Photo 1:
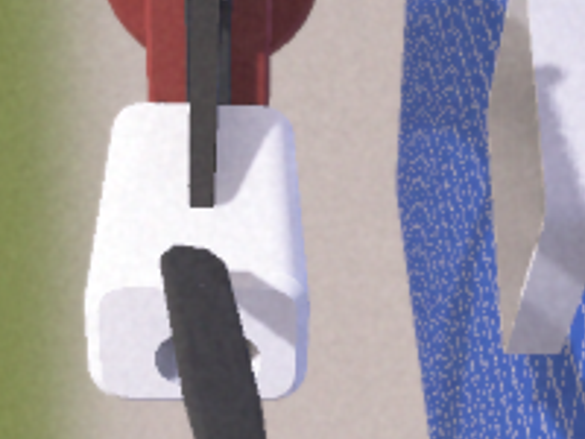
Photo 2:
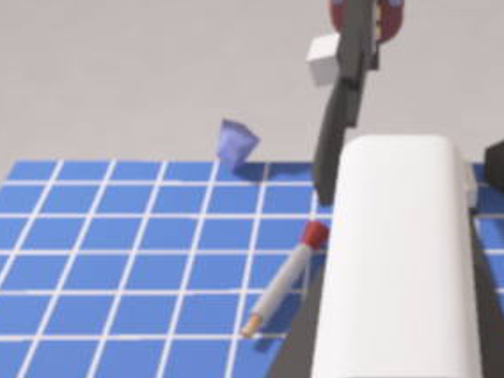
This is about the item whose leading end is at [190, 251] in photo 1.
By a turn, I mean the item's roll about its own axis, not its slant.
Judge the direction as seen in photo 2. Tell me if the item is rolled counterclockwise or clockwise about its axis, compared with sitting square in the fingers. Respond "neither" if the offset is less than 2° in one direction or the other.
Counterclockwise
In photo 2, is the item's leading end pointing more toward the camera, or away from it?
Toward
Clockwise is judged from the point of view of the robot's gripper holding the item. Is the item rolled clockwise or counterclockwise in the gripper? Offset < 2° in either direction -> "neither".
Clockwise
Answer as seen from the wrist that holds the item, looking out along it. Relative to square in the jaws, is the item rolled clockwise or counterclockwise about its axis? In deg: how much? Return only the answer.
15° clockwise
